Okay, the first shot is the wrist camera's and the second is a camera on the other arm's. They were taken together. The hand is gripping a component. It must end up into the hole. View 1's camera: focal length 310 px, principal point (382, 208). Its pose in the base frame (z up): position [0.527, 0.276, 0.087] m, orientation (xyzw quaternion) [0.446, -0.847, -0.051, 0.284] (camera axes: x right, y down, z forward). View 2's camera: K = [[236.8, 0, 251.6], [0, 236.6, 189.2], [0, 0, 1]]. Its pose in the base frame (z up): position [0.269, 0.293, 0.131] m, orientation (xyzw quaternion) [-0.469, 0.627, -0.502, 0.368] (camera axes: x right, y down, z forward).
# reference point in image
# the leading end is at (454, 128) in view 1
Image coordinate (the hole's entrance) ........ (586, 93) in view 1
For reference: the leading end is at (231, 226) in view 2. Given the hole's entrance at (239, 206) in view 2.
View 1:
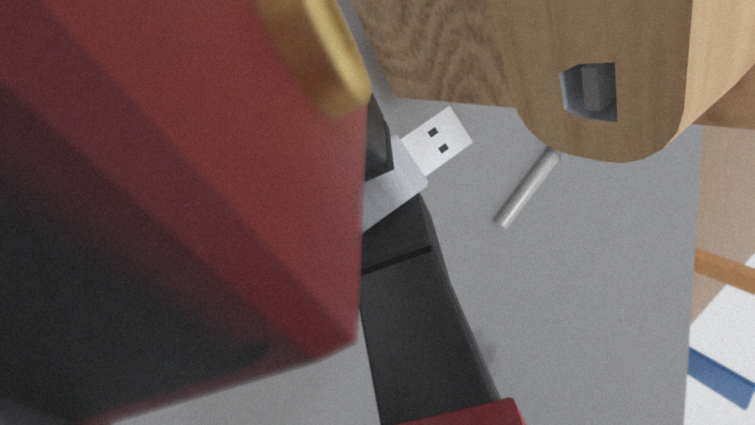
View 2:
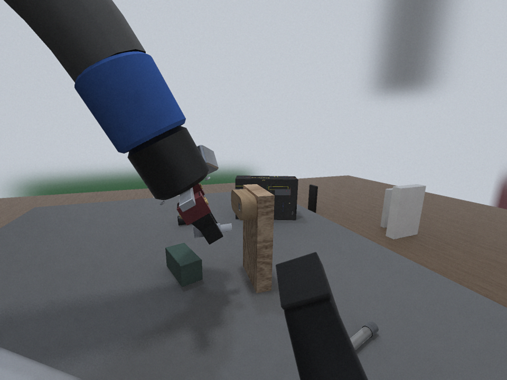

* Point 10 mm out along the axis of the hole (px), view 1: (537, 132)
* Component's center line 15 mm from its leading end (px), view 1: (393, 170)
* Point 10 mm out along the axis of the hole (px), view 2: (230, 207)
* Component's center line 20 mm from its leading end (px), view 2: (212, 229)
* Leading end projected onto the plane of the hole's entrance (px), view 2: (240, 226)
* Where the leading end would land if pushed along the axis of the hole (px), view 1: (488, 103)

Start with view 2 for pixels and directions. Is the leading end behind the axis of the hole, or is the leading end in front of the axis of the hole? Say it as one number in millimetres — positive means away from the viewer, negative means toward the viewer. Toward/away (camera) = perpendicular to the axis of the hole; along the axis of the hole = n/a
4.3

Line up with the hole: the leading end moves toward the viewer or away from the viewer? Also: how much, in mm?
Toward, 4.3 mm

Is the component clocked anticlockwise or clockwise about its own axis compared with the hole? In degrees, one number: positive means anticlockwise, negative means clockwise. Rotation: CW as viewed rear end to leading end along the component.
26

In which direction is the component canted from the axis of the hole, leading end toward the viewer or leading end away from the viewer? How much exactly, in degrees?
Toward, 1 degree

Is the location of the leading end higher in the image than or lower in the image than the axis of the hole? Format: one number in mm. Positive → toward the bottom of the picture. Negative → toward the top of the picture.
20.3

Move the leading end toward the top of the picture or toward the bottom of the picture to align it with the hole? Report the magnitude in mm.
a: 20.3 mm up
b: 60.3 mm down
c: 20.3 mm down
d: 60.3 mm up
a
